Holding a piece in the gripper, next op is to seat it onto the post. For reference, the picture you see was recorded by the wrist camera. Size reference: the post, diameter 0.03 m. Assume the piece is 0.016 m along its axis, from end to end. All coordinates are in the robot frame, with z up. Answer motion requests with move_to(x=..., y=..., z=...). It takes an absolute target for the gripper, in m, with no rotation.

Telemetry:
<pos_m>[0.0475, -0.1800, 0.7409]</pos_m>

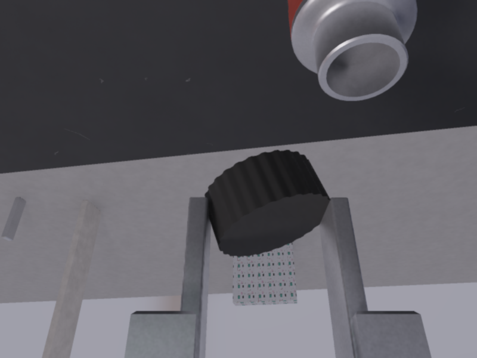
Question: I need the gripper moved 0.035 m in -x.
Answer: move_to(x=0.0125, y=-0.1800, z=0.7409)

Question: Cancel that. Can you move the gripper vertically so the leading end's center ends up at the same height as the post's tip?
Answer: move_to(x=0.0475, y=-0.1800, z=0.7040)
